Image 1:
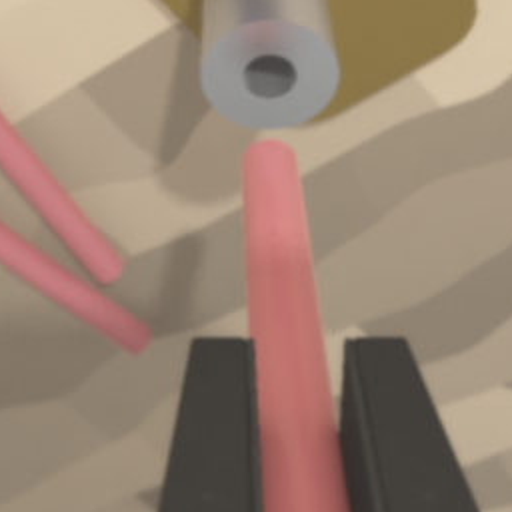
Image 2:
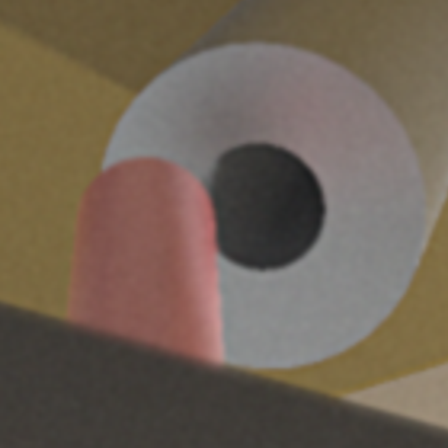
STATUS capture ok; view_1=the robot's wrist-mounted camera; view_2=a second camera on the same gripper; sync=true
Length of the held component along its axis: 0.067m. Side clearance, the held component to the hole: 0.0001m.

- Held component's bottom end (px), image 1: (269, 164)
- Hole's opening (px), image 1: (269, 76)
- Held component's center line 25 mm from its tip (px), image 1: (281, 291)
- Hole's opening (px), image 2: (260, 206)
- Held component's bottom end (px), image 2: (144, 223)
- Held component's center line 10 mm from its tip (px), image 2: (143, 283)
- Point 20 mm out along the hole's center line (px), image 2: (197, 296)
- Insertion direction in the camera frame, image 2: [0.19, -0.10, 0.98]
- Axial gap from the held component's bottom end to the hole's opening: 12.4 mm
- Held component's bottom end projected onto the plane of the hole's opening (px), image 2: (187, 173)
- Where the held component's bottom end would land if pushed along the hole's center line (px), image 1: (265, 102)

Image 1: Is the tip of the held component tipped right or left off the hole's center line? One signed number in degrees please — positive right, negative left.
-1

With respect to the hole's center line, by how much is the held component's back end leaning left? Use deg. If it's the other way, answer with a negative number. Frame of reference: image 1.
-1

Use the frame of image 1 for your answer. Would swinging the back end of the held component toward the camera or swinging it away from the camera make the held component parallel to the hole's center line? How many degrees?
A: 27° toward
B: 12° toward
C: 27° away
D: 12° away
D

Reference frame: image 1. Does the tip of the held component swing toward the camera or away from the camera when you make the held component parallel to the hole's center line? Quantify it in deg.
12° toward

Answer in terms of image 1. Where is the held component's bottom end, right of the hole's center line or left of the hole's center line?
Left

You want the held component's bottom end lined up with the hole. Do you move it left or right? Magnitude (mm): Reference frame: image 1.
0.8 mm right

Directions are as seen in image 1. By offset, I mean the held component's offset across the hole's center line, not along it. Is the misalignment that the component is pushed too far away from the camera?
Yes

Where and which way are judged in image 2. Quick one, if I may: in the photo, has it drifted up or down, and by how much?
Up, 1.8 mm

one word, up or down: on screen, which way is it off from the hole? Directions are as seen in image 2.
up
